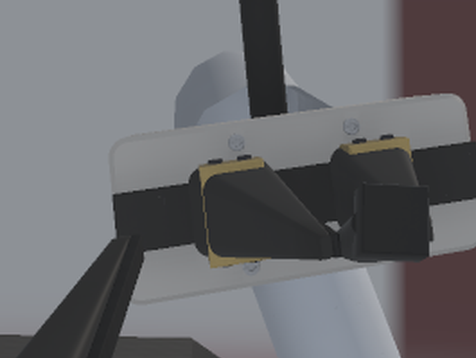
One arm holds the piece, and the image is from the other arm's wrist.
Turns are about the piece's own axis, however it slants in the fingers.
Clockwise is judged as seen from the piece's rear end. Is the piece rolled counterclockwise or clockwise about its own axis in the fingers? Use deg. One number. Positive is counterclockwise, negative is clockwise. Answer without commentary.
11.2
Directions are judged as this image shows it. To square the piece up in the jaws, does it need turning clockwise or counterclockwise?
counterclockwise
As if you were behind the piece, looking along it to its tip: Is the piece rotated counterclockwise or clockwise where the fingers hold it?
counterclockwise
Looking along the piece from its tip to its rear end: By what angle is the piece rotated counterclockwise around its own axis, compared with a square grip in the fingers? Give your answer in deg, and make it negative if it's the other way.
-11.2
